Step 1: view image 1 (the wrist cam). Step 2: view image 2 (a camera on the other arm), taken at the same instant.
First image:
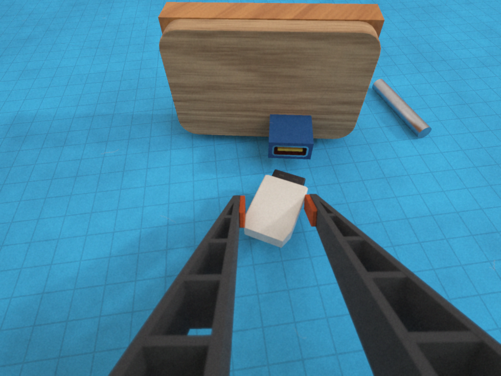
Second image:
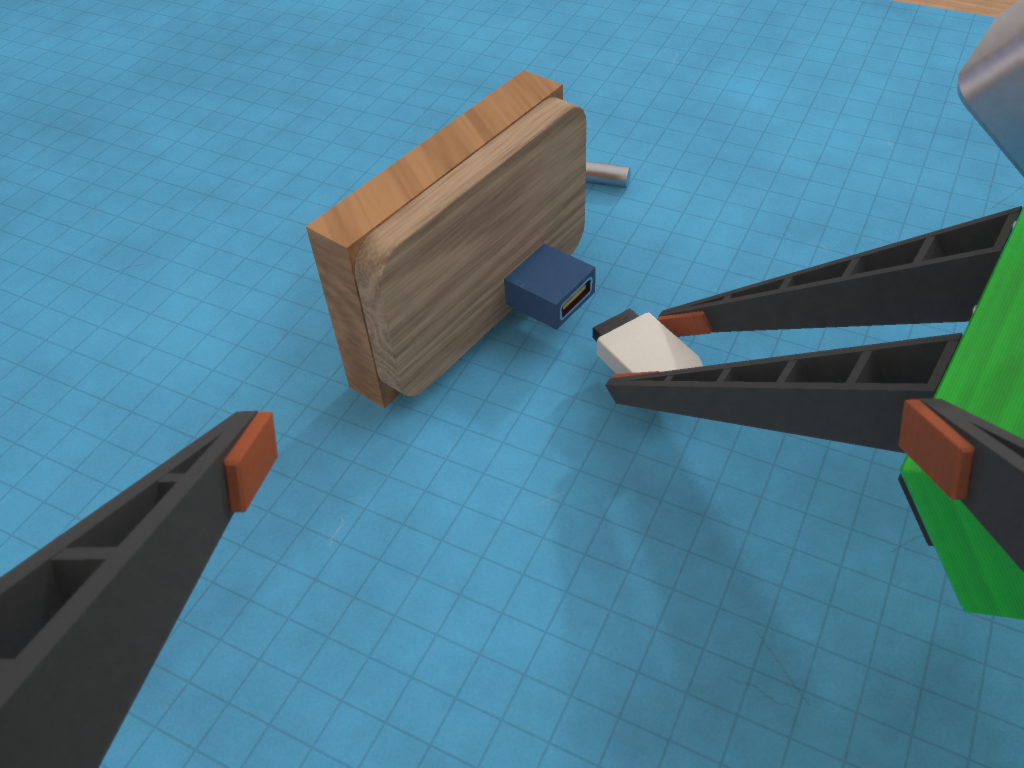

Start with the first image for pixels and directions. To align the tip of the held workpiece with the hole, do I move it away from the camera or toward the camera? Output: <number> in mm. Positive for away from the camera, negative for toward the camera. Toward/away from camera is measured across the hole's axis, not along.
-3.3
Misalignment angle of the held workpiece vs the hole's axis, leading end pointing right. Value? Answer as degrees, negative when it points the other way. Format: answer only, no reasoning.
19
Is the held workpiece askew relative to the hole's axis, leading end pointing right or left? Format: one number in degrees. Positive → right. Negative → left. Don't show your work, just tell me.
19
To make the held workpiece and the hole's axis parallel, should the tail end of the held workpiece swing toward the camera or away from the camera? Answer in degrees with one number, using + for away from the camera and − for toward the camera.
2
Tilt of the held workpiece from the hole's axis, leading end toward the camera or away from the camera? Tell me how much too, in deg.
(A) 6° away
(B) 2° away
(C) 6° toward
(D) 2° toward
B
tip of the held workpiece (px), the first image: [289, 176]
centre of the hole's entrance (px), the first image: [290, 151]
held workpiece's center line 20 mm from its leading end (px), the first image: [276, 206]
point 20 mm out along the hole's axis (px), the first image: [290, 180]
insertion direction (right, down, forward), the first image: [0.07, -0.80, 0.60]
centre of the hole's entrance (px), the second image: [576, 298]
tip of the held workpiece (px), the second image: [611, 322]
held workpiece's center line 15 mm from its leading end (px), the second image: [638, 348]
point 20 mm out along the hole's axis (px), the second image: [624, 321]
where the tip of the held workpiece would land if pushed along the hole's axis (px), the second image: [576, 305]
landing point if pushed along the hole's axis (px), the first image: [289, 155]
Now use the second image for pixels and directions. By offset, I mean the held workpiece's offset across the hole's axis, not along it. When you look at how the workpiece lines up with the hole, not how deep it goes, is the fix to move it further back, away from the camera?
No
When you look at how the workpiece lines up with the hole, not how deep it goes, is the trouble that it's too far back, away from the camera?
Yes
